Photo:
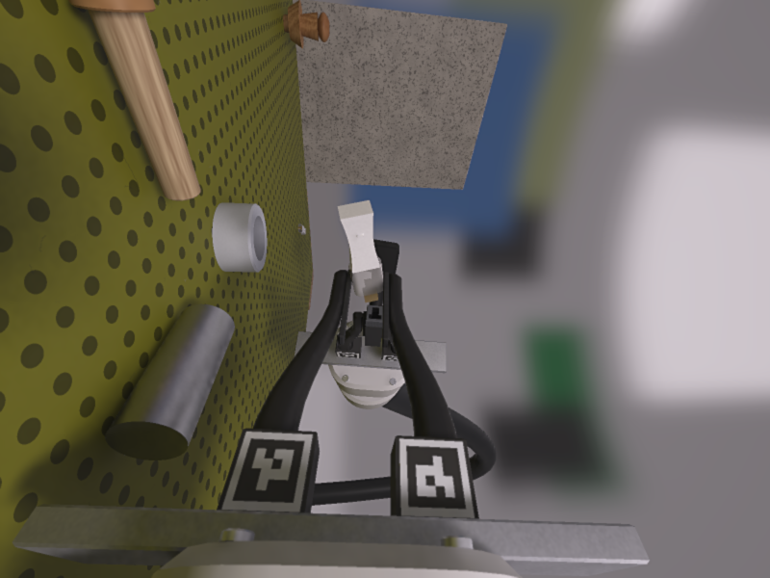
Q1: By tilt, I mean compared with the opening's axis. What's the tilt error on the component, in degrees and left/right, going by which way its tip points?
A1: 8.6° right
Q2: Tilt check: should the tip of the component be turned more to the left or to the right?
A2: left
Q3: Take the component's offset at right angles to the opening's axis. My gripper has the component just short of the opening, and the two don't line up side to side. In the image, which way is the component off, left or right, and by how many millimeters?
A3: Left, 2.6 mm
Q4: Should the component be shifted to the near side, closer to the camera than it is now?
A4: No
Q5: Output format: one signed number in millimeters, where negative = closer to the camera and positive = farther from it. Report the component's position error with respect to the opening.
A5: -6.8
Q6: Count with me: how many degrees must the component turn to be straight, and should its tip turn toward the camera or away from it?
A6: 7.5 degrees, away from the camera.
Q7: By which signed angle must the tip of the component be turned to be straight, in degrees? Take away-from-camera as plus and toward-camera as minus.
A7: +7.5°
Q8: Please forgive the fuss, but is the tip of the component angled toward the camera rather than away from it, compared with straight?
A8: Yes
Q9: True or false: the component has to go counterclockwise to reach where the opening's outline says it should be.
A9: False.
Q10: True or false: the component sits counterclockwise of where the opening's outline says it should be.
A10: True.
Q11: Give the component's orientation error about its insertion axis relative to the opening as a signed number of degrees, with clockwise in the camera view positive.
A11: -15.4°
